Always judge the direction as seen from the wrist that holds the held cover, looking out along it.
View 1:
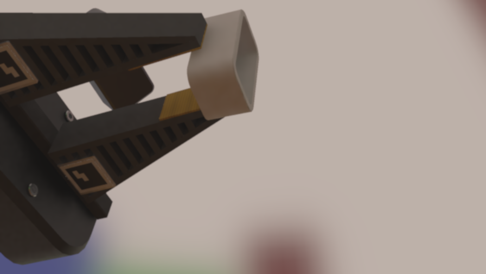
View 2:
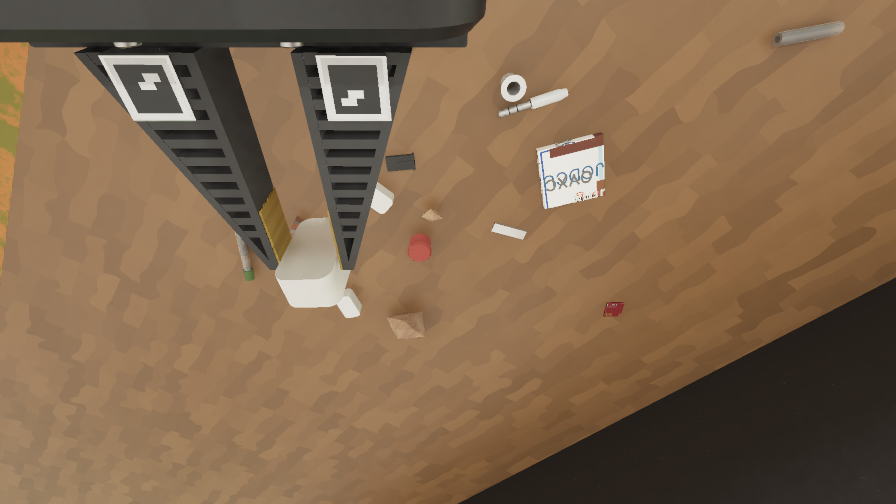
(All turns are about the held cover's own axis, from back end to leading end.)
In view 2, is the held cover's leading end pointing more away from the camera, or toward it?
away
